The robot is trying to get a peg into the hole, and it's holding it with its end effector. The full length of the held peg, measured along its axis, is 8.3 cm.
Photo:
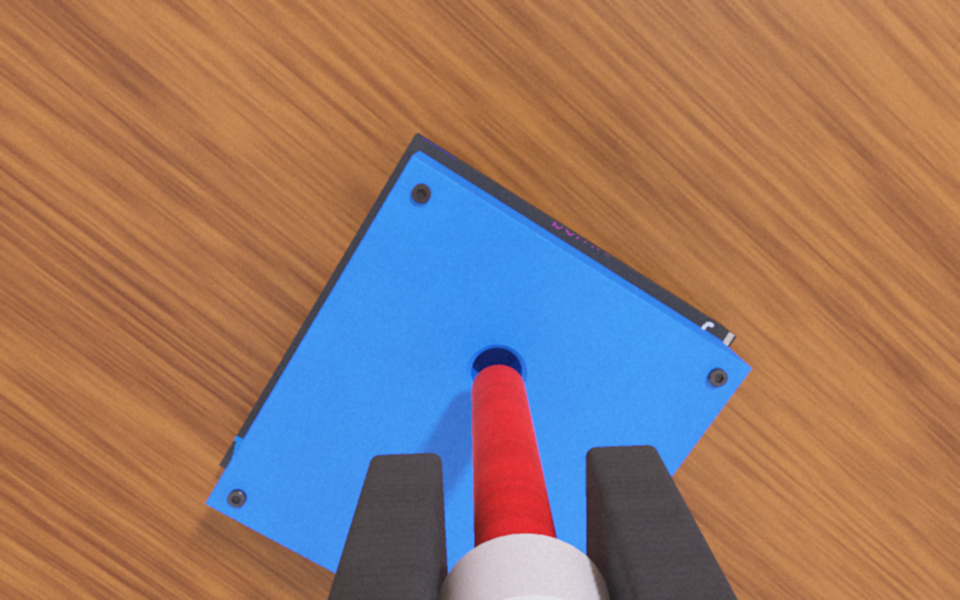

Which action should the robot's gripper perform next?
It's lined up and straight, so guide it straight in.
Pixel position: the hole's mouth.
[496, 373]
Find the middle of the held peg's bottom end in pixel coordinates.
[498, 390]
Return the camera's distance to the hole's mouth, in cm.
16.6 cm
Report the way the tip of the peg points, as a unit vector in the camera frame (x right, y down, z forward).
[-0.02, -0.23, 0.97]
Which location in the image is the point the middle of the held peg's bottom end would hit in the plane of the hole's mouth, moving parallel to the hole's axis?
[496, 373]
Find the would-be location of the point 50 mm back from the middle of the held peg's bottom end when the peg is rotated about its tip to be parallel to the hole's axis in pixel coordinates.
[510, 516]
